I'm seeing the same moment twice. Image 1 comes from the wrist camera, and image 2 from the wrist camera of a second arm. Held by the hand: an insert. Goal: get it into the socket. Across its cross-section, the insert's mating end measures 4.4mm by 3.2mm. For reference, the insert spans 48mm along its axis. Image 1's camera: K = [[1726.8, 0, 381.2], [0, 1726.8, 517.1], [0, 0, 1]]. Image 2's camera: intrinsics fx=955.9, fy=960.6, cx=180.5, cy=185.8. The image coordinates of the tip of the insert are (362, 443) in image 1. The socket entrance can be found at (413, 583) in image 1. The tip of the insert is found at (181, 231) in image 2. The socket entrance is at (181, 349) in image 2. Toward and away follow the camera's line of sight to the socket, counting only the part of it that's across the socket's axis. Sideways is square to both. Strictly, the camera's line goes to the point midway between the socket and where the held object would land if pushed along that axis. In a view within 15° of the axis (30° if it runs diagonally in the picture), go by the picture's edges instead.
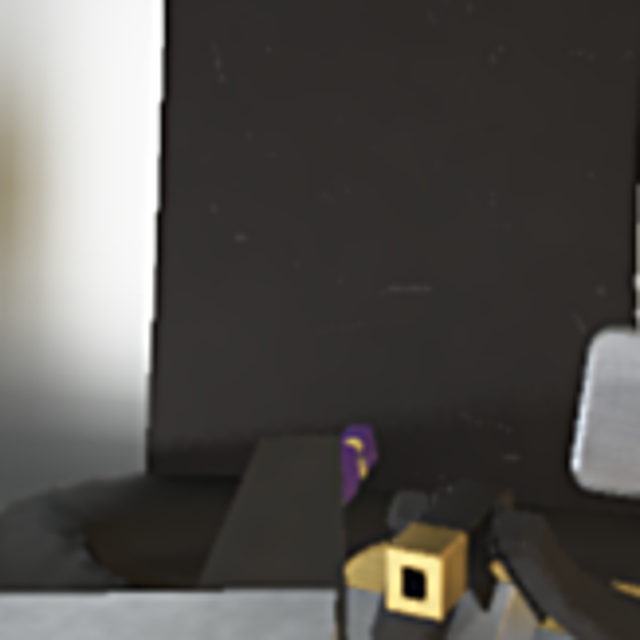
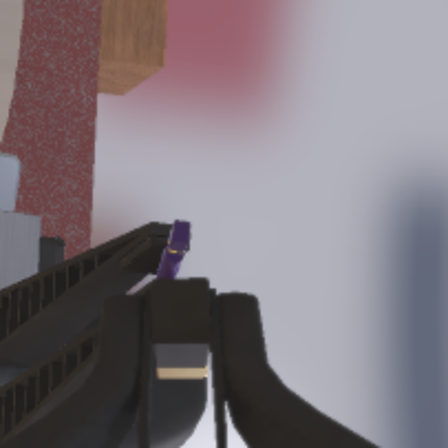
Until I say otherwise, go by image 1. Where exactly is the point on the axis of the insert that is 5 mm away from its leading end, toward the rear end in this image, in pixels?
(348, 460)

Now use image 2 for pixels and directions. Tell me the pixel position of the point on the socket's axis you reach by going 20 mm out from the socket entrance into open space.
(181, 374)

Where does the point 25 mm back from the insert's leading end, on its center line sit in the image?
(166, 274)

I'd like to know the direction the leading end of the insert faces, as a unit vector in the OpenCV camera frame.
[0.12, -0.40, -0.91]

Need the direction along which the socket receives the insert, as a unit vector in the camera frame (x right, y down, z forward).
[0.00, -0.38, -0.92]

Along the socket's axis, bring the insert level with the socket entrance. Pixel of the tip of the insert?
(181, 205)

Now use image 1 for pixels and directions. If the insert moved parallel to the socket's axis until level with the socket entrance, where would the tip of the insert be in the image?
(409, 405)

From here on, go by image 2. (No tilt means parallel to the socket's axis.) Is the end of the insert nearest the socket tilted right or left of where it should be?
right

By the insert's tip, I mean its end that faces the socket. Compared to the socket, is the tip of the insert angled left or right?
Right.

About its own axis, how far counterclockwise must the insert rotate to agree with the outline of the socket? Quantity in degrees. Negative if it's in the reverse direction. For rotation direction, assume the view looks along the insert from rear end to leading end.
-8

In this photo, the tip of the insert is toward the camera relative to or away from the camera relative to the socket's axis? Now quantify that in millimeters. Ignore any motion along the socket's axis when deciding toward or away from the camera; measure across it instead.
away, 24.8 mm

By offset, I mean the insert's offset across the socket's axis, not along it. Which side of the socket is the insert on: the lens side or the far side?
the far side

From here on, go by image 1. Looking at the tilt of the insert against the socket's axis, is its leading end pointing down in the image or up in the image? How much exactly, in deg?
up, 6°

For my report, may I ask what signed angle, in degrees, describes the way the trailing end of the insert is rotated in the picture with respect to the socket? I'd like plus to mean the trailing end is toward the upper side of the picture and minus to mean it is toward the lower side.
-6°
